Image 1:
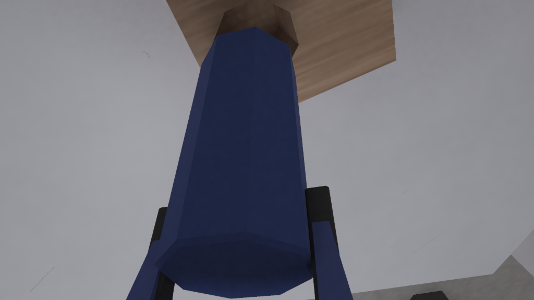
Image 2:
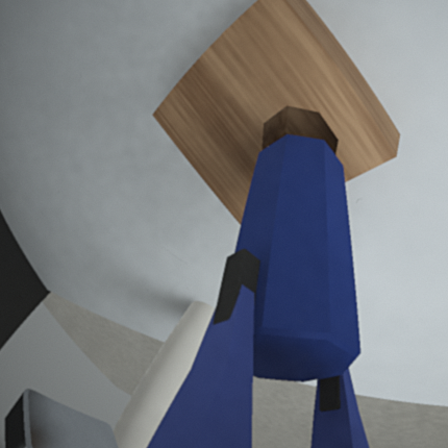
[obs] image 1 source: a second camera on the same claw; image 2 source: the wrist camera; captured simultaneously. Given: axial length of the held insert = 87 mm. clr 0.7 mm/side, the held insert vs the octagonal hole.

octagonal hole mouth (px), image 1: (256, 45)
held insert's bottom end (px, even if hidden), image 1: (249, 68)
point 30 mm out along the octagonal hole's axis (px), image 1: (274, 69)
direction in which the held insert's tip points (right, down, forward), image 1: [0.00, -0.74, 0.68]
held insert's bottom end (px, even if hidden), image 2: (298, 171)
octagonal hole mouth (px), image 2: (298, 145)
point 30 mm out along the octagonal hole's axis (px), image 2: (274, 170)
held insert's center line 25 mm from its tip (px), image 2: (296, 208)
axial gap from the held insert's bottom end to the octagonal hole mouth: 17 mm
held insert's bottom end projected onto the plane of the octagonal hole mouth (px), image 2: (310, 157)
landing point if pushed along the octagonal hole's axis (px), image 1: (241, 55)
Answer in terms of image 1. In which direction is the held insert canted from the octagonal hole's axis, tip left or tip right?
right
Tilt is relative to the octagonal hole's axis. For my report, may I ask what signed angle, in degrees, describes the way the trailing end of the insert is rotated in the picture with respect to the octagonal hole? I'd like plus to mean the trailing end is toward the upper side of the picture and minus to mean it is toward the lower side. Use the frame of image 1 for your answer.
-12°
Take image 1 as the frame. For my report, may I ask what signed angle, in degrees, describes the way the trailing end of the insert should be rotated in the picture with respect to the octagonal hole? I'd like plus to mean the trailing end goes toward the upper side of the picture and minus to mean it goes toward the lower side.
+12°
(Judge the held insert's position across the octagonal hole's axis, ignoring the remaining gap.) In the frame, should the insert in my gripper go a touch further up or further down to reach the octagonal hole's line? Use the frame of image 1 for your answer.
up
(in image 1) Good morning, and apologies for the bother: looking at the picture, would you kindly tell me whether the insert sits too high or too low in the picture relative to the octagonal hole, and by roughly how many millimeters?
Too low, by 4 mm
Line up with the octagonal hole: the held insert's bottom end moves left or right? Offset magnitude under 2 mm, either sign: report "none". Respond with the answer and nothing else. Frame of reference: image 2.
left
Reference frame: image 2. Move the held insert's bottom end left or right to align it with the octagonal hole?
left
